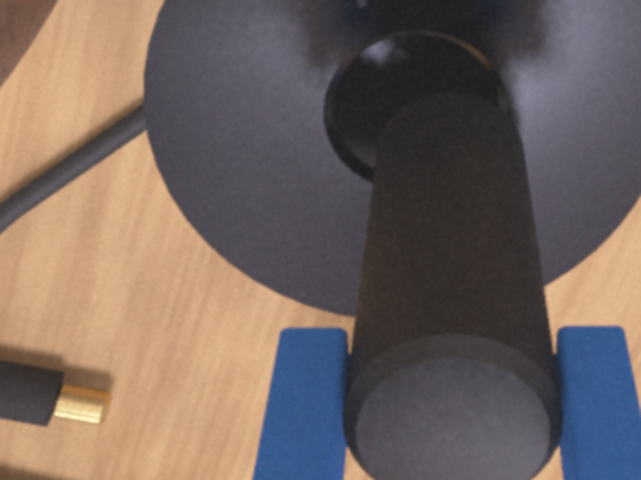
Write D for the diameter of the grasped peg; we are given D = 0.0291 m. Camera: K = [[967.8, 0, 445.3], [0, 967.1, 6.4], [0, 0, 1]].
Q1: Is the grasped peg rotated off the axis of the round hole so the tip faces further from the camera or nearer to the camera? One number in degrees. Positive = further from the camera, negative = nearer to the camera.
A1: 2

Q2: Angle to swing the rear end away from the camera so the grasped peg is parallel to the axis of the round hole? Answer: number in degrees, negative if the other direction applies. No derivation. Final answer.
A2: 2

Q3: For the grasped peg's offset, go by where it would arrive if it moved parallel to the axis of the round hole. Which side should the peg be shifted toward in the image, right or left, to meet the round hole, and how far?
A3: Left, 6 mm

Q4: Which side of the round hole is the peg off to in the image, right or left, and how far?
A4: Right, 6 mm

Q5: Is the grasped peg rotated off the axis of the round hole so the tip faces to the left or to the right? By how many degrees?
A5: right, 3°

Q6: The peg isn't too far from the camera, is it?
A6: Yes, it is.
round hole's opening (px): (416, 114)
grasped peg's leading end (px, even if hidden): (450, 153)
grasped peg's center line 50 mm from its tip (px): (452, 321)
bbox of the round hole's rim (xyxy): [331, 38, 499, 185]
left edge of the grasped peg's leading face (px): (387, 156)
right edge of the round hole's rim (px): (500, 108)
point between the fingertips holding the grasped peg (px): (452, 359)
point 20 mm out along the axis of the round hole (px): (418, 169)
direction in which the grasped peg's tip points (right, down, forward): [0.00, -0.36, 0.93]
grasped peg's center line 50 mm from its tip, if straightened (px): (468, 330)
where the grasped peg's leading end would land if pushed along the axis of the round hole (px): (449, 145)
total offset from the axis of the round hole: 10 mm
